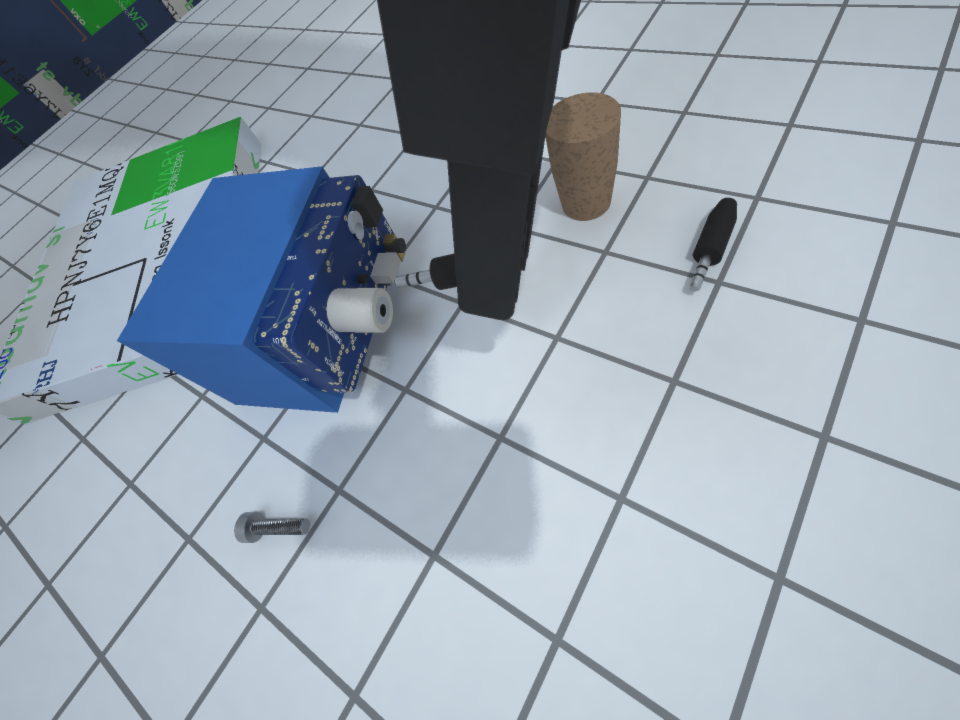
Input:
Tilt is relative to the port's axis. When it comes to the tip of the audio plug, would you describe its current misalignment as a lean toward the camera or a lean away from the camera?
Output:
Away

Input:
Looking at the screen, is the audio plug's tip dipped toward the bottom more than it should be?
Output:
Yes

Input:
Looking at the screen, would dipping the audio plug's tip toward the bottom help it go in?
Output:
No

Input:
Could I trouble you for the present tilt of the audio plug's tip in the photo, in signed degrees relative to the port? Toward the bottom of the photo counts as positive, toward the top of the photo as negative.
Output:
+9°

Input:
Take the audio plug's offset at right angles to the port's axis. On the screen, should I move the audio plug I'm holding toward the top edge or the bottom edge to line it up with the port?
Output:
bottom

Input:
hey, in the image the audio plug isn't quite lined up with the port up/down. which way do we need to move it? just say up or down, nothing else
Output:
down
